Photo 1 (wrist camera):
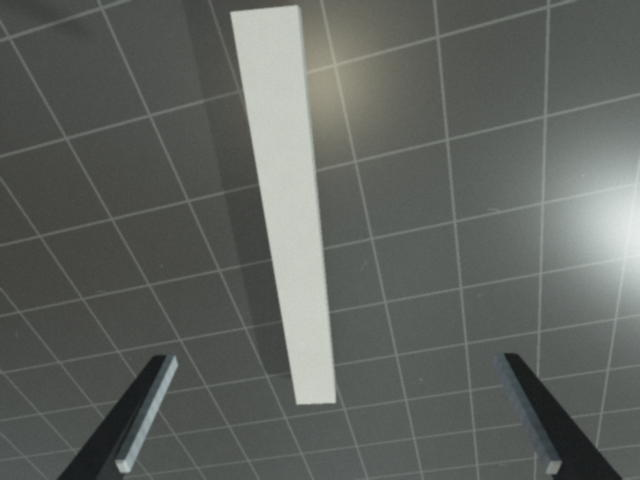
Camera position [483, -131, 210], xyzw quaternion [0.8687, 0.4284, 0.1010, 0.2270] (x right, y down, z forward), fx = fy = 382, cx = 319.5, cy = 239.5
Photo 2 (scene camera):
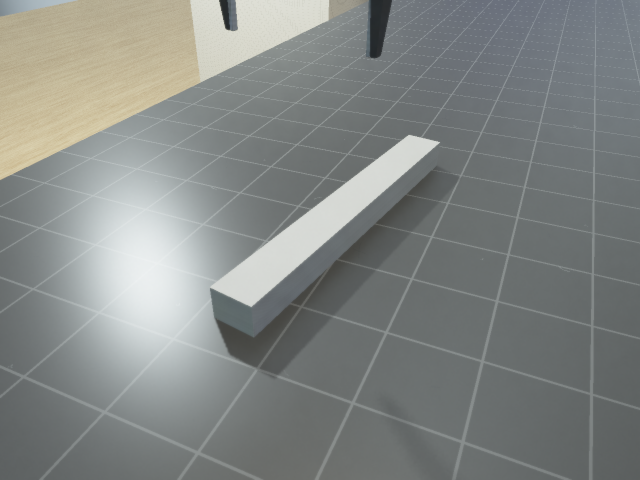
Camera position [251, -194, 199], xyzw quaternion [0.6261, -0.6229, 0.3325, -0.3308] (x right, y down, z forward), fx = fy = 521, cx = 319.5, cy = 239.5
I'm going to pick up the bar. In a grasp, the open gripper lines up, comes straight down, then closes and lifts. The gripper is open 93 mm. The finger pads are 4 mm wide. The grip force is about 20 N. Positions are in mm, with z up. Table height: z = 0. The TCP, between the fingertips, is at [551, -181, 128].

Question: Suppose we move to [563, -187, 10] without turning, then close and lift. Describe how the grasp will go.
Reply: It's held firmly, and lifts cleanly.

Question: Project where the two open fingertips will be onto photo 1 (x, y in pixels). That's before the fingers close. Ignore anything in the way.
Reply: [254, 223] and [414, 221]

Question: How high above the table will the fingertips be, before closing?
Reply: 10 mm

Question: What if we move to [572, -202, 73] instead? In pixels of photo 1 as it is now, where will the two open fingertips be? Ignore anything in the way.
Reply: [221, 316] and [424, 314]

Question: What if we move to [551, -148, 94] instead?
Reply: [274, 245] and [544, 241]

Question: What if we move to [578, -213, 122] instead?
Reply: [178, 426] and [436, 426]

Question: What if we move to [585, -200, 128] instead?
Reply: [212, 439] and [484, 439]

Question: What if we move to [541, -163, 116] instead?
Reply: [205, 283] and [518, 280]

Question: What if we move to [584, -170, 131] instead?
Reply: [276, 412] and [577, 411]
